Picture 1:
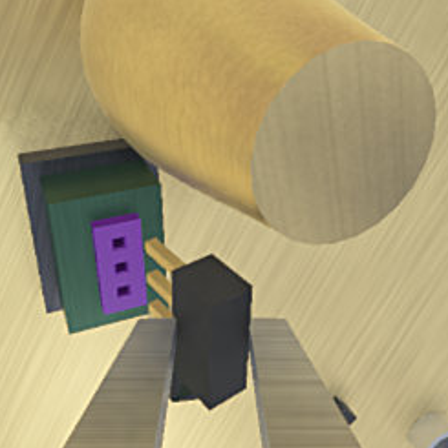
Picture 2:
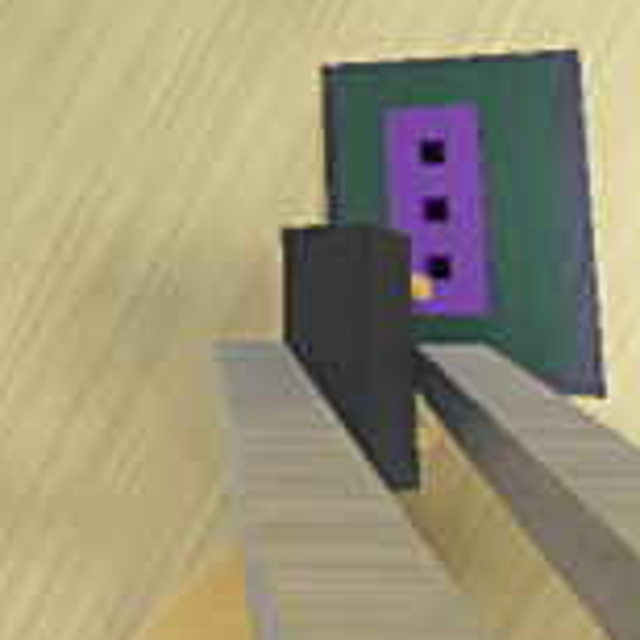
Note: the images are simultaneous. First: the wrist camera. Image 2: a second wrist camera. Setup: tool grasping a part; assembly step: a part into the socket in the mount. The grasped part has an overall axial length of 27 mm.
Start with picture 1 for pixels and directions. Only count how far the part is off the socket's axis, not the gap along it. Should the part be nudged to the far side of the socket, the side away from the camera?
Yes
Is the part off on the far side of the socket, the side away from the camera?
No
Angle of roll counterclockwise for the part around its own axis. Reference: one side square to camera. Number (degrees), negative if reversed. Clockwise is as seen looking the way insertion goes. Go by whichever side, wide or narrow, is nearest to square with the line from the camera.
-33
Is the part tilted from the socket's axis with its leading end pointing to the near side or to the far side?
Near side
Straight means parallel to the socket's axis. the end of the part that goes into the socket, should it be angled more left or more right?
right
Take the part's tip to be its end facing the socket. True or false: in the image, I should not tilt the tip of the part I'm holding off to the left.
True
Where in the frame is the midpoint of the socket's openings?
[121, 268]
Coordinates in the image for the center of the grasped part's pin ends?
[152, 275]
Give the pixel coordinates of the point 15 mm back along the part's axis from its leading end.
[193, 315]
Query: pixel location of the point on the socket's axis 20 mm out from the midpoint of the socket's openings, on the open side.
[141, 311]
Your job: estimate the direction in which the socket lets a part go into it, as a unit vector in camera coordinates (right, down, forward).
[-0.38, -0.41, 0.83]
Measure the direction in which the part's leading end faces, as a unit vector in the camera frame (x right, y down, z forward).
[-0.60, -0.40, 0.70]
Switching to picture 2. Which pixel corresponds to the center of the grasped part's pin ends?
[421, 361]
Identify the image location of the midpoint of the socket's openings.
[434, 209]
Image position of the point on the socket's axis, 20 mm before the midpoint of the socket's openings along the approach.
[421, 196]
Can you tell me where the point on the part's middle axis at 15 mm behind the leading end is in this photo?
[371, 358]
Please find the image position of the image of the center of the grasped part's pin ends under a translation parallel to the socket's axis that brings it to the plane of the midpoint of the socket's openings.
[444, 353]
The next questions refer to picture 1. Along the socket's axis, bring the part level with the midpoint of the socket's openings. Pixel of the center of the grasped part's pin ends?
[114, 206]
